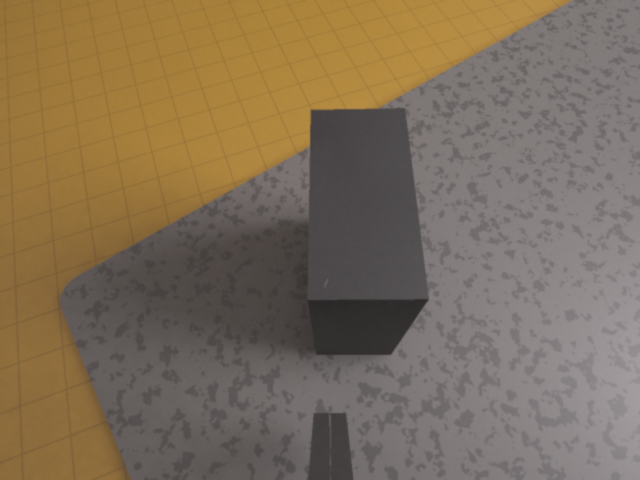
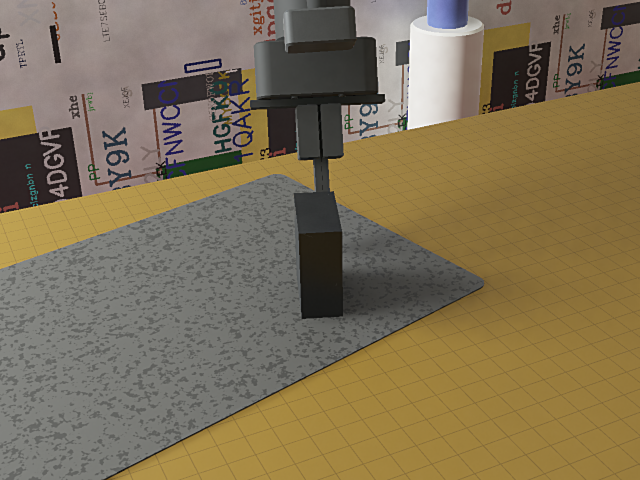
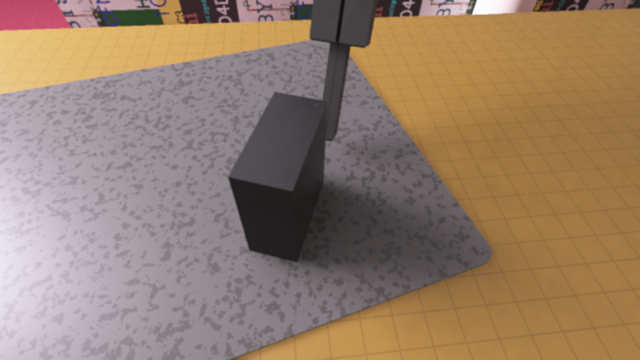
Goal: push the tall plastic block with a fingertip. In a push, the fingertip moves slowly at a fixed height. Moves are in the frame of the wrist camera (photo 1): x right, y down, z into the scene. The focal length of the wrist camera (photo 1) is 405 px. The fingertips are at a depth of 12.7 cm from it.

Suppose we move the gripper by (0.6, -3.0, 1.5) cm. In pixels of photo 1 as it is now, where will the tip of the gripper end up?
(347, 332)

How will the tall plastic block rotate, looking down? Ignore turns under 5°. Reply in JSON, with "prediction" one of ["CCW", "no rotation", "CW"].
{"prediction": "no rotation"}

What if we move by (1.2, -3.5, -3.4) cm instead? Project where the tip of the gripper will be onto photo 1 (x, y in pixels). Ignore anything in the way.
(384, 358)

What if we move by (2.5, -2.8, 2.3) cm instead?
(395, 330)
